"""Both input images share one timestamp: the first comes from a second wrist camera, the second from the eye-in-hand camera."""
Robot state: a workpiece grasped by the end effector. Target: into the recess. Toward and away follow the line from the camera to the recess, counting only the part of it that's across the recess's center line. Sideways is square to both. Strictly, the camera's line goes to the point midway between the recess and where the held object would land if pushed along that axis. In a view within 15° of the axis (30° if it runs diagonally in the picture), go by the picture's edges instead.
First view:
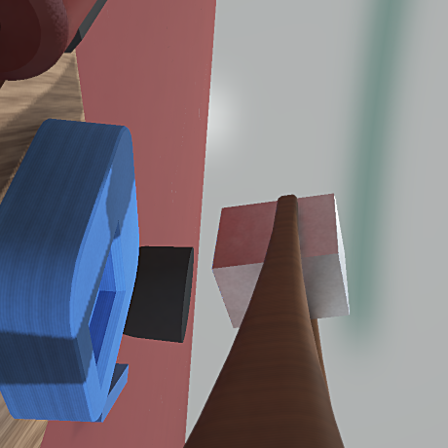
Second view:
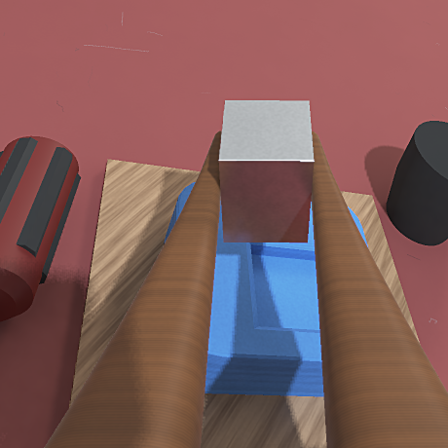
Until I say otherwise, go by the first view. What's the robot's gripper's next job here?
Tilt the workpiece's tail end 10.3° down in the image and 14.0° away from the camera, pivoting on its leading end. Twist it 6.4° counterclockwise, as seen from its tail end. Move the workpiece 10 mm down in the image and 15 mm away from the camera. Then guide it straight in.
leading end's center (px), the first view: [227, 267]
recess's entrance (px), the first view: [109, 304]
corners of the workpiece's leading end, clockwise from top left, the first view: [221, 207], [240, 265], [233, 328], [211, 268]
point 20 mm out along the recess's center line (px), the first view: [194, 310]
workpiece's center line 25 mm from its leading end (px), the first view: [338, 253]
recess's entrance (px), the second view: [299, 282]
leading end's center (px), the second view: [266, 209]
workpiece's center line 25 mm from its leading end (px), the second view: [266, 131]
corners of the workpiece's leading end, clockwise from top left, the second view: [228, 180], [304, 180], [307, 243], [223, 242]
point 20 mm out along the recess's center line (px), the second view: [326, 235]
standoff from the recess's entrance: 27 mm
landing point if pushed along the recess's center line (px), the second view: [234, 277]
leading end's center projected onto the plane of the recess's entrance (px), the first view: [102, 258]
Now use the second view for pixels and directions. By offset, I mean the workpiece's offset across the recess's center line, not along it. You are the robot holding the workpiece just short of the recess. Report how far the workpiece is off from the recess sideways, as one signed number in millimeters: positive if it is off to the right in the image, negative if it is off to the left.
-16 mm
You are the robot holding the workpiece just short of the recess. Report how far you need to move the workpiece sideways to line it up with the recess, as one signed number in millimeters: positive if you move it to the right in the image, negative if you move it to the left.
+16 mm
